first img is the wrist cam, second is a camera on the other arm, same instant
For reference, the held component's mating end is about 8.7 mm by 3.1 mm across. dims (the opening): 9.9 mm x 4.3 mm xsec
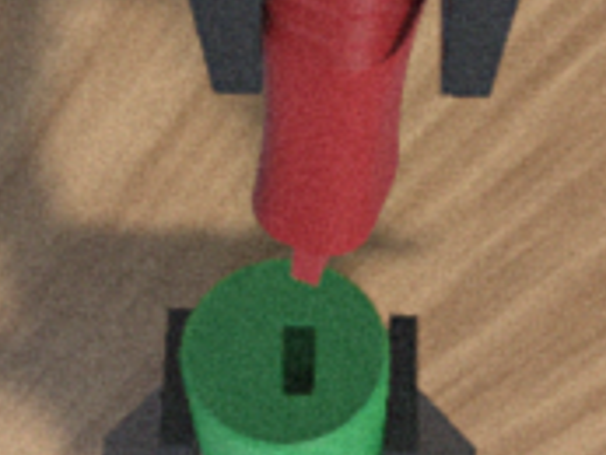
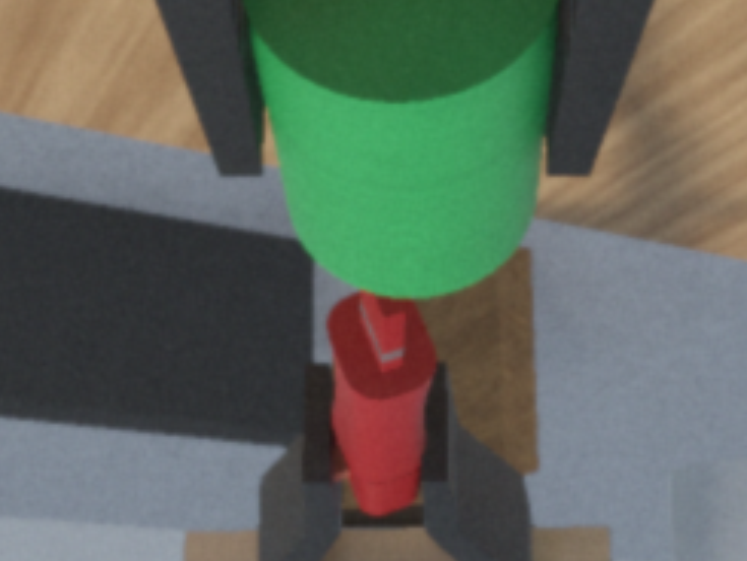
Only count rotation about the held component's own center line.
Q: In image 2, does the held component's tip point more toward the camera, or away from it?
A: toward
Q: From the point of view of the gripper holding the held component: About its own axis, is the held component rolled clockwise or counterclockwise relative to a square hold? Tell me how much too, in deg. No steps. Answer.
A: clockwise, 21°
